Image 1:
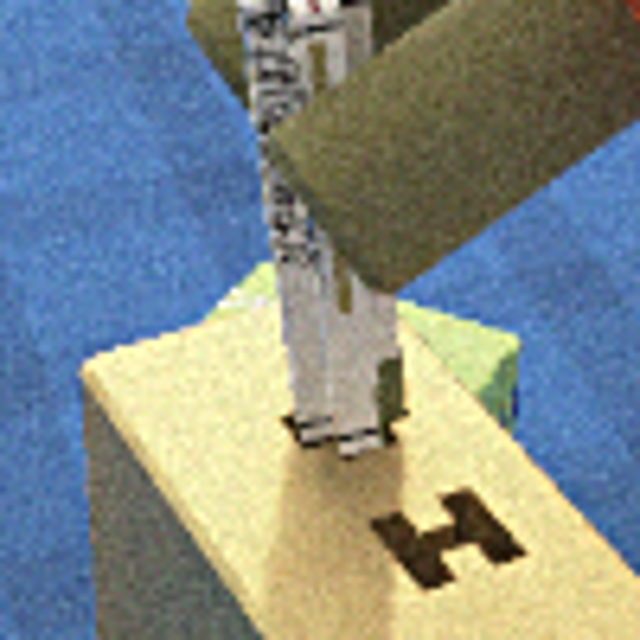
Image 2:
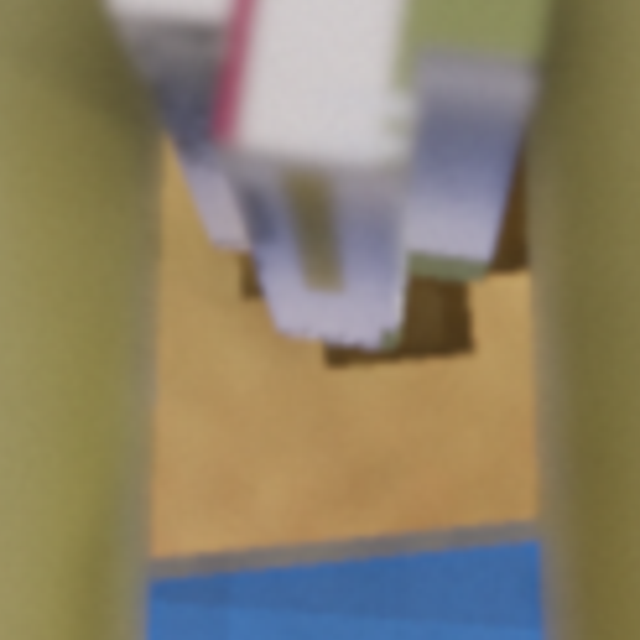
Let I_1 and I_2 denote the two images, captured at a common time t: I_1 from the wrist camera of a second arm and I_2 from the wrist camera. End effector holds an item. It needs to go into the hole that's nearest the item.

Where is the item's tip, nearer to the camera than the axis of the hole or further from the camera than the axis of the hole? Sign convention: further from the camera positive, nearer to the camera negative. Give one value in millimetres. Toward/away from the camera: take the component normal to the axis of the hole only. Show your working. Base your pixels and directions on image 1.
Tip at (350, 414), hole at (346, 416)
Gap along the axis ≈ 1.4 mm
Pushed straight in, it lands at (349, 424)
Its miss has a component of 7.6 px nearer to the camera
Scale that way ≈ 5.34 px/mm
Offset = 7.6 / 5.34 = 1.4 mm
=> -1.4

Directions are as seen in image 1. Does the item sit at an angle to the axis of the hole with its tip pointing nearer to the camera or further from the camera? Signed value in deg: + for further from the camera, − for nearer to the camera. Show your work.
If it were straight, the item would be seen about 52° from end-on
It's seen about 46° from end-on
Its tail end leans 52 - 46 = 6° nearer to the camera, so its tip points further from the camera
=> +6

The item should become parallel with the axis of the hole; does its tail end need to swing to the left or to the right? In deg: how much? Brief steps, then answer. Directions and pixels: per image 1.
Tip at (350, 414)
50 mm back along its center line: (310, 61)
If it were straight, that would be at (351, 32)
The difference has a component of 41.4 px to the left
At about 9.7 px/mm, that's 41.4 / 9.7 = 4.3 mm
Its tail end leans asin(4.3 / 50) = 5° that way, so its tip points to the right
=> 5° right

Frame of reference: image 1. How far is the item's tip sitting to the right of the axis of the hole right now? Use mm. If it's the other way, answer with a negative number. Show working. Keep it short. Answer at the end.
Tip at (350, 414), hole at (346, 416)
Gap along the axis ≈ 1.4 mm
Pushed straight in, it lands at (349, 424)
Its miss has a component of 3.8 px to the right
Scale that way ≈ 8.68 px/mm
Offset = 3.8 / 8.68 = 0.4 mm
=> +0.4

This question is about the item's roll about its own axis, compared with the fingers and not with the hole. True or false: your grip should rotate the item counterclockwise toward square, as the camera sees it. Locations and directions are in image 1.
True

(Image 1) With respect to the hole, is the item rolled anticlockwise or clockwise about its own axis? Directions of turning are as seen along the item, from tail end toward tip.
Clockwise
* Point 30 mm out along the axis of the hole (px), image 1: (347, 198)
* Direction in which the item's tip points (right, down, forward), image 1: [0.04, 0.80, 0.60]
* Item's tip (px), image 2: (356, 207)
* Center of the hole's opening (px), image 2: (386, 210)
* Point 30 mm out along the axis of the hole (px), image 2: (440, 203)
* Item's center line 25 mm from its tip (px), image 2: (350, 125)
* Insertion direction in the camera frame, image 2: [-0.06, 0.09, 0.99]
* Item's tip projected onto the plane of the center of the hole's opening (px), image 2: (354, 207)
